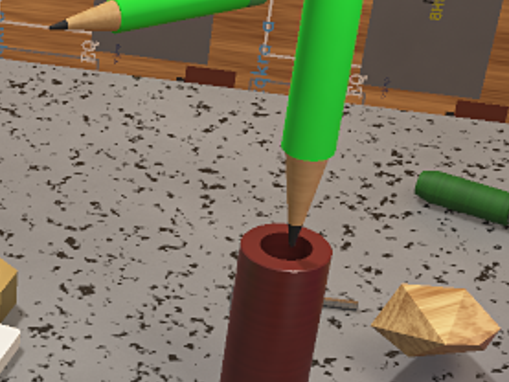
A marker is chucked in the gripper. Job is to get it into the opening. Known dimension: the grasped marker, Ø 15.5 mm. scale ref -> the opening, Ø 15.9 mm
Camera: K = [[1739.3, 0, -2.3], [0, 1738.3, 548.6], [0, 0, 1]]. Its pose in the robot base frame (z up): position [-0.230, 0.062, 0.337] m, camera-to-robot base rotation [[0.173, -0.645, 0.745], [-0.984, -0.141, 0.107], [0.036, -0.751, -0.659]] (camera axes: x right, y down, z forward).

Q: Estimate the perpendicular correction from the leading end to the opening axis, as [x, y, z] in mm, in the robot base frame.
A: [4.3, 1.3, 0.0]
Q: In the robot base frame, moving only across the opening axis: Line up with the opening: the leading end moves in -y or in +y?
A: +y
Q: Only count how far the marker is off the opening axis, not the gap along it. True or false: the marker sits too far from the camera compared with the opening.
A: False
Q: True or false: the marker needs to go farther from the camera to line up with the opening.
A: True
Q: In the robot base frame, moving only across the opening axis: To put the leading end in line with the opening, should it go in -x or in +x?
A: +x
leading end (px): [291, 245]
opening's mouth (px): [286, 246]
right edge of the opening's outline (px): [313, 250]
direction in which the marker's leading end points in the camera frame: [-0.04, 0.75, 0.66]
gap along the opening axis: 2.9 mm
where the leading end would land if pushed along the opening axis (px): [290, 254]
